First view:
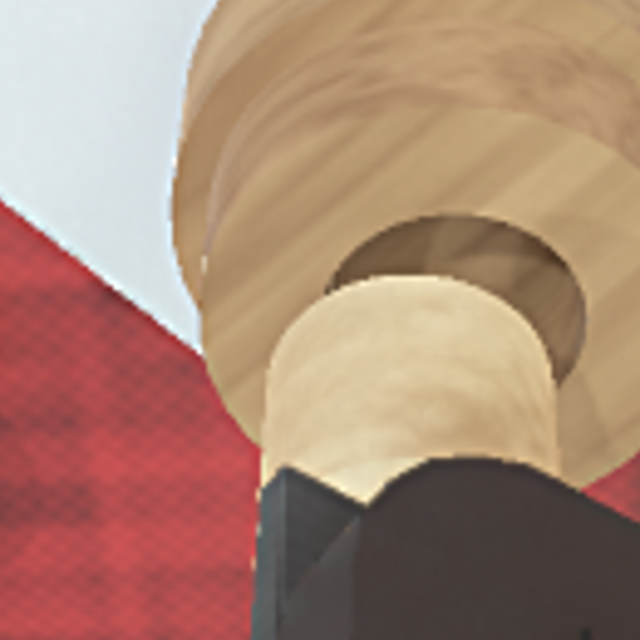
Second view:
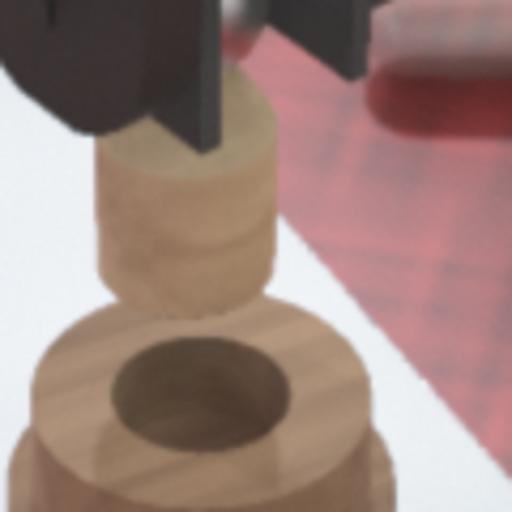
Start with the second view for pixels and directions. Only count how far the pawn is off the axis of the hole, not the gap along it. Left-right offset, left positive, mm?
1.1 mm

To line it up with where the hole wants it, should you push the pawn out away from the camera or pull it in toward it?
Pull in

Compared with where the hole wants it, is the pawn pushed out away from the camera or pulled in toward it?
Pushed out
